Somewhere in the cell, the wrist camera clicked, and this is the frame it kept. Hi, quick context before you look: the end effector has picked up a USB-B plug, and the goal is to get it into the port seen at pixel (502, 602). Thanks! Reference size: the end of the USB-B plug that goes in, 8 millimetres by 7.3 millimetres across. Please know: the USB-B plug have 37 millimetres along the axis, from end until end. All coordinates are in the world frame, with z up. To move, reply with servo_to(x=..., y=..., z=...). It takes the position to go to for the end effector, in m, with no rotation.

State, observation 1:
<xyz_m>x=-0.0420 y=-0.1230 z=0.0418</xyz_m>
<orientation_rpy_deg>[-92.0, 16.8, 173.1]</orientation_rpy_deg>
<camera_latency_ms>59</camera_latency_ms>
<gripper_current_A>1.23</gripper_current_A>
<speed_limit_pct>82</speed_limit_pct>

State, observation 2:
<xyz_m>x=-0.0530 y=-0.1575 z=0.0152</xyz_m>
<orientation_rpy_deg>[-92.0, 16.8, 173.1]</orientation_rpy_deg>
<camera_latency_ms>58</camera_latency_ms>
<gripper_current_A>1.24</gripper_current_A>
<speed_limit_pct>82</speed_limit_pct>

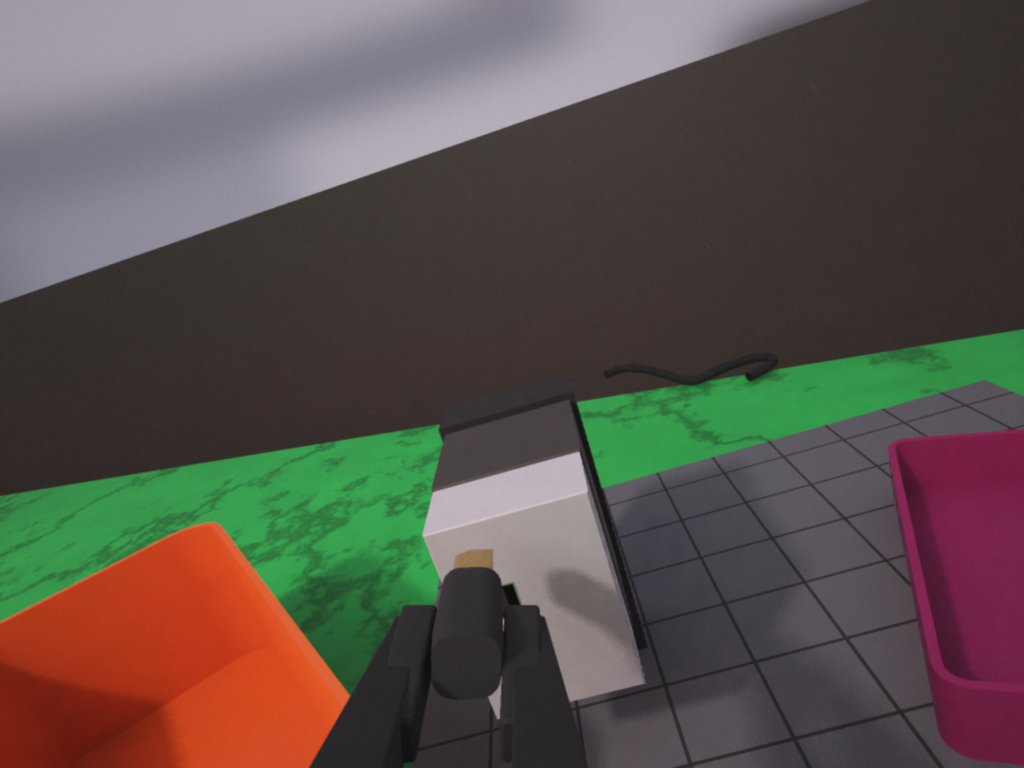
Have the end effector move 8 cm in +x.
servo_to(x=0.0270, y=-0.1575, z=0.0152)
